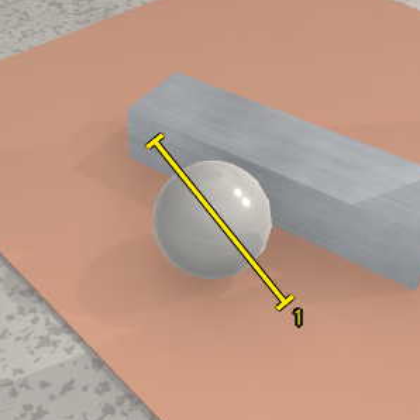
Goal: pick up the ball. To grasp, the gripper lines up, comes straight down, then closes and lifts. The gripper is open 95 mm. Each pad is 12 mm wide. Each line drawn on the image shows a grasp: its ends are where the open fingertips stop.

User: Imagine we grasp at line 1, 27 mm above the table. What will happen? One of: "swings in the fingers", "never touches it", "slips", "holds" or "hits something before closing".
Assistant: holds
